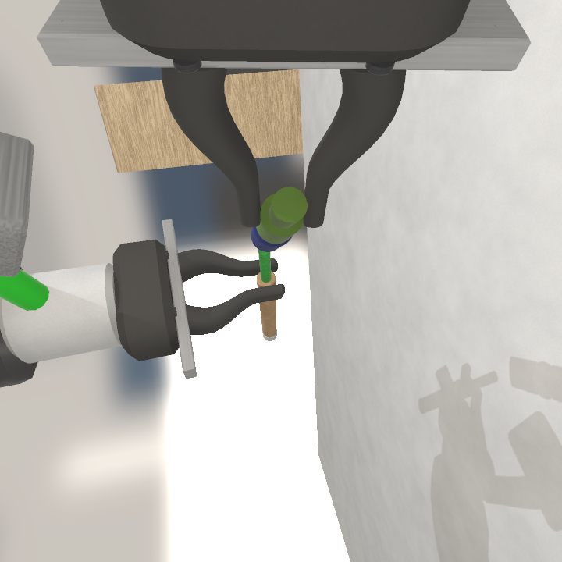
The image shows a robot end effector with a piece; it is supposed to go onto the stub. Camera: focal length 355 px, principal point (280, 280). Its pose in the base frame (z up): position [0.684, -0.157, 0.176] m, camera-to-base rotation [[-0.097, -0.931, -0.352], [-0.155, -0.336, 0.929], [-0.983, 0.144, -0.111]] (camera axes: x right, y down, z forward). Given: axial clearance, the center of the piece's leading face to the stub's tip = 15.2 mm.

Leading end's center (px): (267, 235)
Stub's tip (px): (264, 250)
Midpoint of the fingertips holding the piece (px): (281, 218)
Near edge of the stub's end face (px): (264, 255)
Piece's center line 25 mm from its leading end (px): (274, 225)
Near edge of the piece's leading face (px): (267, 252)
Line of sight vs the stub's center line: 33.2 deg
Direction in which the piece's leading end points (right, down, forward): [-0.15, 0.03, 0.99]
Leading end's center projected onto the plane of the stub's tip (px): (268, 252)
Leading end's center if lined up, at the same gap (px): (263, 233)
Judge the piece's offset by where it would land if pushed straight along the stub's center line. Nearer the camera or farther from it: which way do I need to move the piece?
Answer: Farther from it.
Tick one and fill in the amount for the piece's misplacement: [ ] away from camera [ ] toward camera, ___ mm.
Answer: Toward camera, 1.6 mm
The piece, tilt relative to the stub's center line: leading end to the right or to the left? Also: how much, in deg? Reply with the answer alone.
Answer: 6.8 deg left
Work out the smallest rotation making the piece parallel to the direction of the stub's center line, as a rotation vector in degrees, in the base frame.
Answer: [-3, -3, 27]
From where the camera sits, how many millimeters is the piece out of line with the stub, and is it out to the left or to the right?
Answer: 2.0 mm, to the right
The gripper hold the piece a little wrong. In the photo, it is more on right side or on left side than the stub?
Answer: Right side
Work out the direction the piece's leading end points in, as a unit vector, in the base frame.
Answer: [-0.36, 0.93, 0.05]
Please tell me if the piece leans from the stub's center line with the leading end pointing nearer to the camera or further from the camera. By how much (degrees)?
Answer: 26.7 deg further
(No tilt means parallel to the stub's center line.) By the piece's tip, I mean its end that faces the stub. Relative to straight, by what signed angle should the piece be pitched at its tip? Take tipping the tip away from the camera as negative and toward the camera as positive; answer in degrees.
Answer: +26.7°
